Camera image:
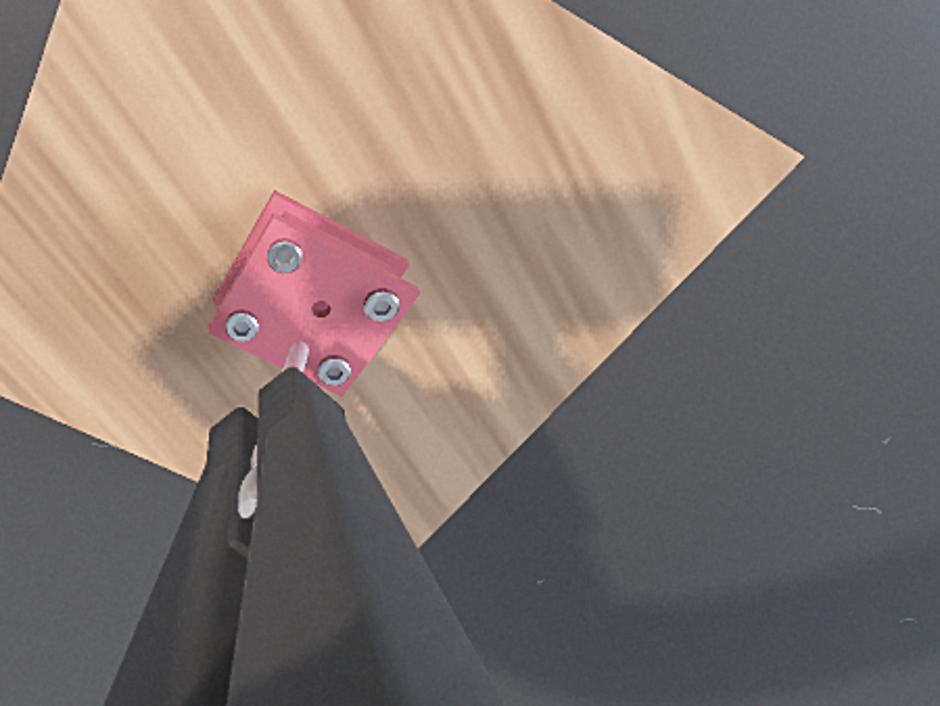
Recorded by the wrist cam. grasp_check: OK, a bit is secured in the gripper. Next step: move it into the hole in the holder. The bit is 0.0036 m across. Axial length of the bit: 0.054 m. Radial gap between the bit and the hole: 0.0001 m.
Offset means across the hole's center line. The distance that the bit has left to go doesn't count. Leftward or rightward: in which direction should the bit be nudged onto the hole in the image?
Rightward
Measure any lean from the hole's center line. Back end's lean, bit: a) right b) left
b
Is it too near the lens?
No
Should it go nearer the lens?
Yes
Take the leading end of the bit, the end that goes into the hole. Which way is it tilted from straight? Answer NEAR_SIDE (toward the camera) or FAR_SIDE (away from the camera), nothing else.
FAR_SIDE
